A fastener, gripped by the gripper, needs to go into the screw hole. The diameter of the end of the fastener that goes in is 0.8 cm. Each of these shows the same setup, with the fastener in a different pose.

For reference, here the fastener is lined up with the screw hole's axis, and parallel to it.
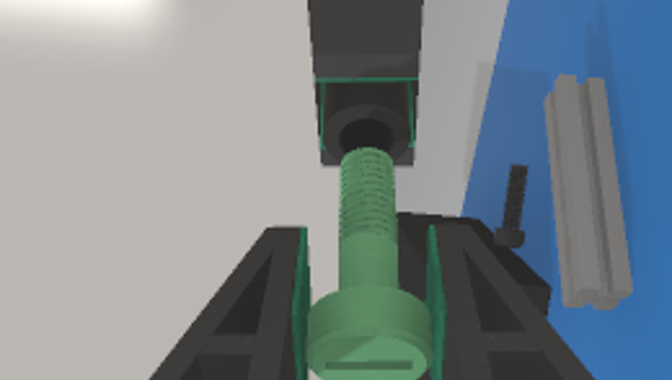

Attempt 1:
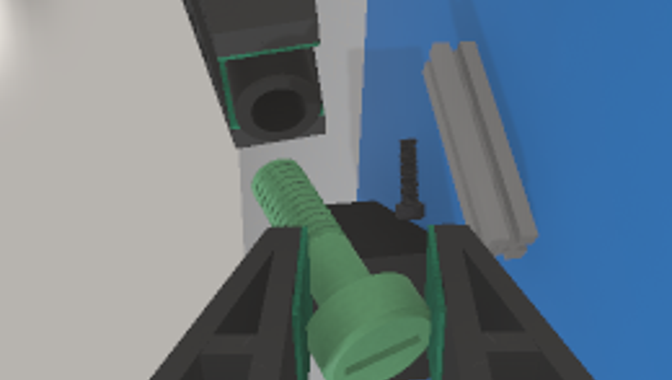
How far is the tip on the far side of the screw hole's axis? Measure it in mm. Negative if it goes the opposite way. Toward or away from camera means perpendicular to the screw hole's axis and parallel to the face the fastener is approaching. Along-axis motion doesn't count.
+2.1
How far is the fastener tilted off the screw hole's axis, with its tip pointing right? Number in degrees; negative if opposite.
-14
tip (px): (275, 178)

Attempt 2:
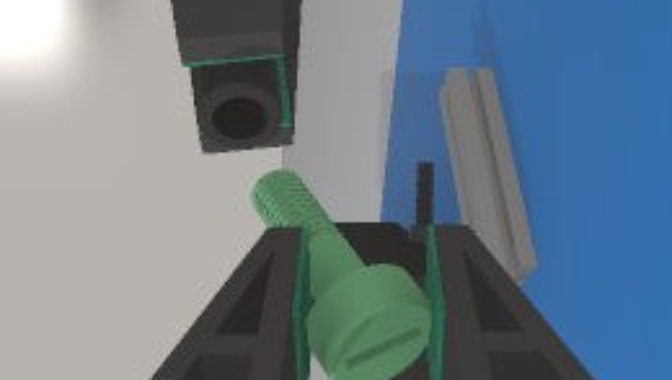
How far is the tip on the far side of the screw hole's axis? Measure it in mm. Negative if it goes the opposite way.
+2.5
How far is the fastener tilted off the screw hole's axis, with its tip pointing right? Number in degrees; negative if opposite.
-20
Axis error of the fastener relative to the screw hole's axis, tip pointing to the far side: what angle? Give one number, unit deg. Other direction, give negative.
+7
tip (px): (275, 190)

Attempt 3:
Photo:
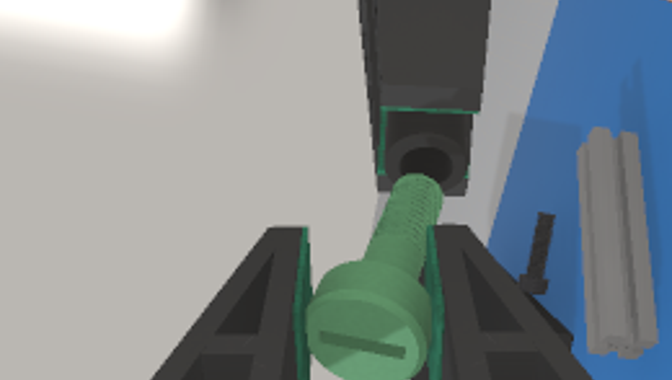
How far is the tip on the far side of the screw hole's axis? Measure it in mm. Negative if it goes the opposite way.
-1.6
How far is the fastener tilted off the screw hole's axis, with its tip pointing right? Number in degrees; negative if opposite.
+11
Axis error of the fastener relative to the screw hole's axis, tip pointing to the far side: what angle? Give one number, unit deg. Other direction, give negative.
+12
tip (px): (418, 195)

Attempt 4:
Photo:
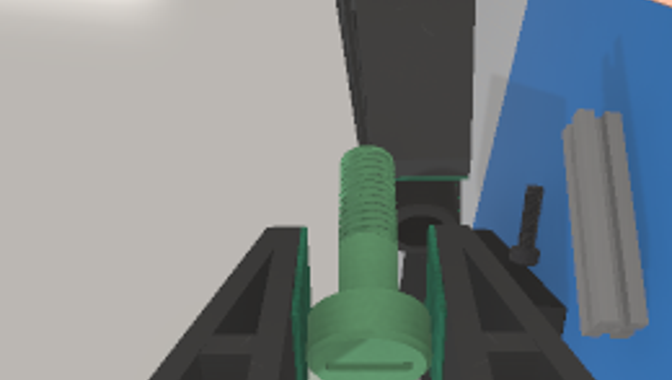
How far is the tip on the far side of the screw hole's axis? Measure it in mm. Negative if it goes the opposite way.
-18.0
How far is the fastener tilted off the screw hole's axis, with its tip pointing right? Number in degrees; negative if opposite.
0
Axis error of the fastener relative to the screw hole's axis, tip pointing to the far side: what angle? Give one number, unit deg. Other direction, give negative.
0
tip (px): (366, 162)

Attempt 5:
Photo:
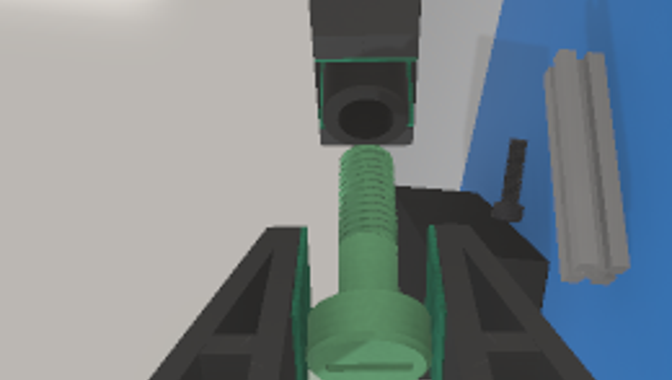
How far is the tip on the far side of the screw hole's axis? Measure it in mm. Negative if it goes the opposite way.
0.0
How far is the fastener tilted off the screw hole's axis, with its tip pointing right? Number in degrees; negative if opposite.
0
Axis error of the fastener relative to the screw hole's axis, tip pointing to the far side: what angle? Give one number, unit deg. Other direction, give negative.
0
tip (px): (366, 161)

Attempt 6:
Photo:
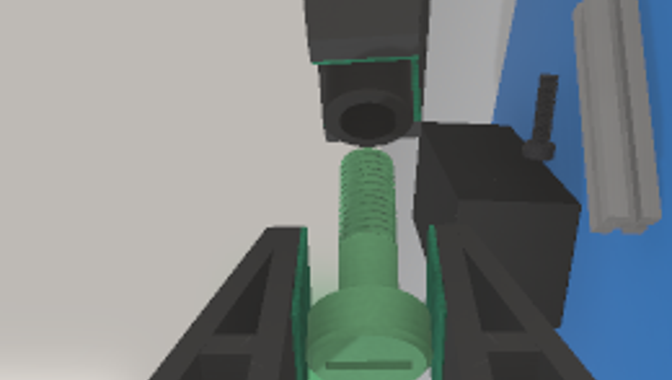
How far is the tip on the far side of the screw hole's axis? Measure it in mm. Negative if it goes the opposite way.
+3.4
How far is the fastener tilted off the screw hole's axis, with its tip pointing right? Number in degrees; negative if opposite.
0
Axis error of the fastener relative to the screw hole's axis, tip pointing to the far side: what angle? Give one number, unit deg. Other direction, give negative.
+8
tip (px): (367, 165)
